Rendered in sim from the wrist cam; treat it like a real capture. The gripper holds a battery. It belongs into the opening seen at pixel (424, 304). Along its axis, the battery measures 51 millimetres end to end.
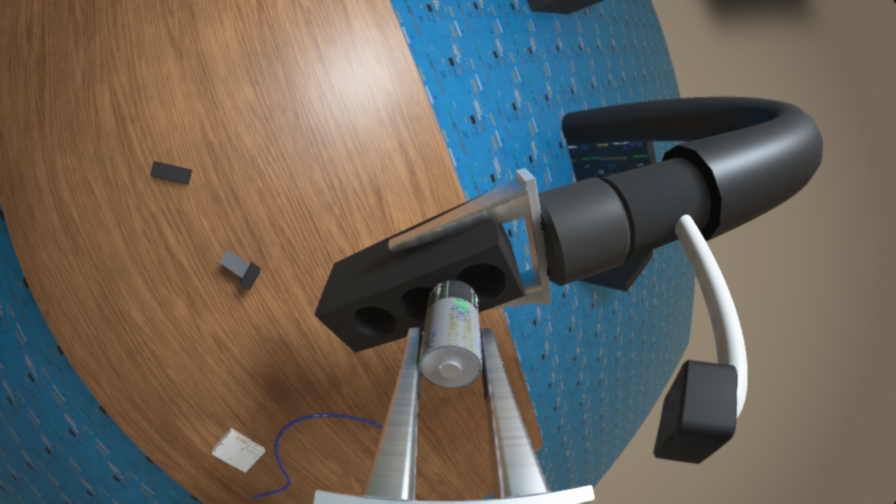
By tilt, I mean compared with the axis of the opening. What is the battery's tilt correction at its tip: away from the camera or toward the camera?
The tip needs 11° toward the camera.
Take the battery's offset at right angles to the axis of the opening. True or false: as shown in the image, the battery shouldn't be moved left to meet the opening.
False
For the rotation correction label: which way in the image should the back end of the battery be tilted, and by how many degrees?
Right, 3°
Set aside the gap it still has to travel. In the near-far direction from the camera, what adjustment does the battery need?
Move it farther from the camera.
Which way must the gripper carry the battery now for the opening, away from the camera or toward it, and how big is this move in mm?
Away from the camera, 5.8 mm.
